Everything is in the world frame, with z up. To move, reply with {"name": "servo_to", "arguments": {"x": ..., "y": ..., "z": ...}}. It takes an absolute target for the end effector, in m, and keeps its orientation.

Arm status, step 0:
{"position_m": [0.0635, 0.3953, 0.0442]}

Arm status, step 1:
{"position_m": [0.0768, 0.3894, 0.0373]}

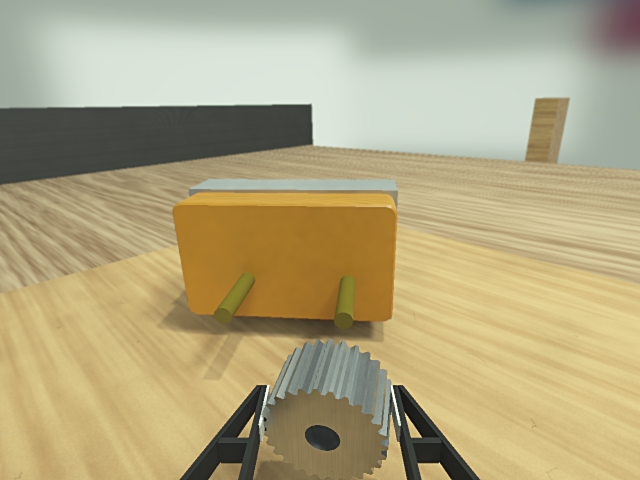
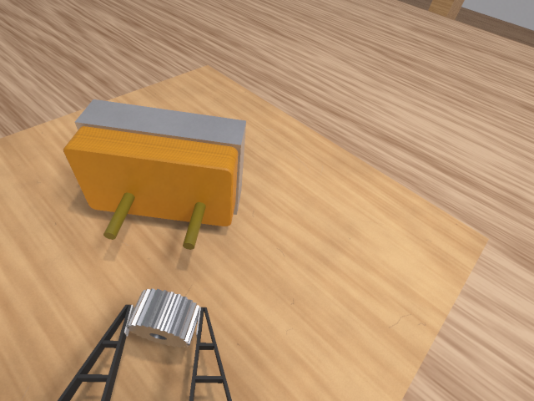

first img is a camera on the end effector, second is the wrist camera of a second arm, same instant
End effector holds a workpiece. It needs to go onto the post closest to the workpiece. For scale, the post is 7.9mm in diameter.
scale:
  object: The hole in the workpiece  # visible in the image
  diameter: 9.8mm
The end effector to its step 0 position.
{"name": "servo_to", "arguments": {"x": 0.0635, "y": 0.3953, "z": 0.0442}}
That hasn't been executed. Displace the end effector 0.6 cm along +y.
{"name": "servo_to", "arguments": {"x": 0.0768, "y": 0.3954, "z": 0.0373}}
